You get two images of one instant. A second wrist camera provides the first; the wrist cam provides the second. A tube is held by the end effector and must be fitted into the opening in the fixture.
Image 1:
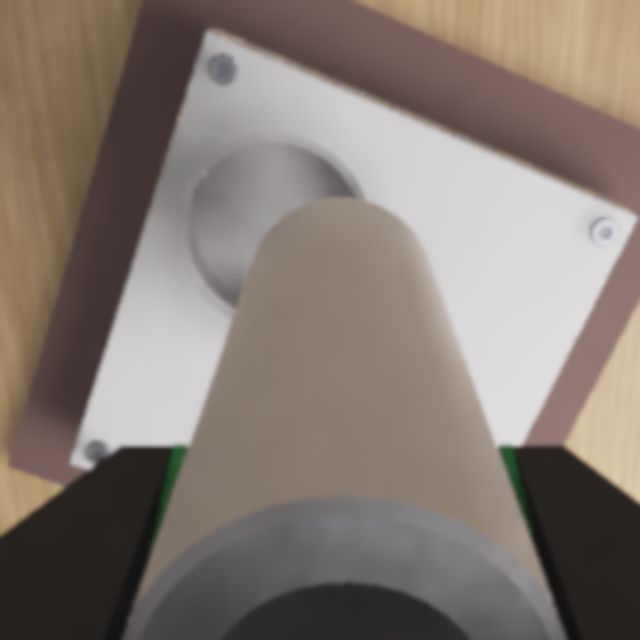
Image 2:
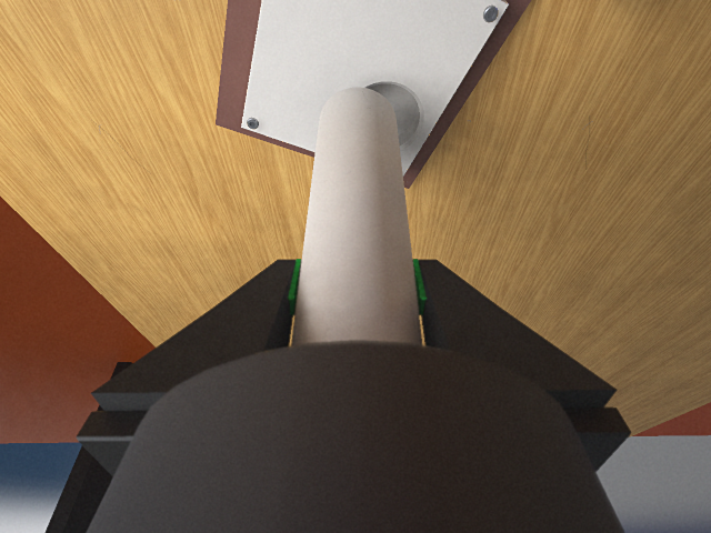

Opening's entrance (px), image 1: x=274, y=235
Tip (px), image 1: x=341, y=292
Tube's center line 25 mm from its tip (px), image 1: x=341, y=328
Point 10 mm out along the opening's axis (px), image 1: x=271, y=245
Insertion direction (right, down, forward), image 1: [-0.02, -0.41, 0.91]
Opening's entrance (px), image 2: x=384, y=121
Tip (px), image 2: x=357, y=125
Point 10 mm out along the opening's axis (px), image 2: x=385, y=131
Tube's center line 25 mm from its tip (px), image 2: x=357, y=156
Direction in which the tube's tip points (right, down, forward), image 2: [-0.01, -0.79, 0.61]
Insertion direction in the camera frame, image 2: [-0.01, -0.79, 0.61]
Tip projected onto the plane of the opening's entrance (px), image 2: x=357, y=107
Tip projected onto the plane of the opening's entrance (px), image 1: x=341, y=272
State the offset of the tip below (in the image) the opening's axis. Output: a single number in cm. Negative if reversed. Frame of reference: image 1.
0.79
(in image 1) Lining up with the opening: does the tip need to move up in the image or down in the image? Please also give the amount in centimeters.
0.79 cm up
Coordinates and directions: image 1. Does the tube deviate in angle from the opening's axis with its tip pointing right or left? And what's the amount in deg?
0 degrees
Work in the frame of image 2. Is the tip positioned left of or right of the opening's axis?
Left
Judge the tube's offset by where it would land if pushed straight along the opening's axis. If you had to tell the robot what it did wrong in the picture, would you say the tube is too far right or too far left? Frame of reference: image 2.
I'd say it's too far left.
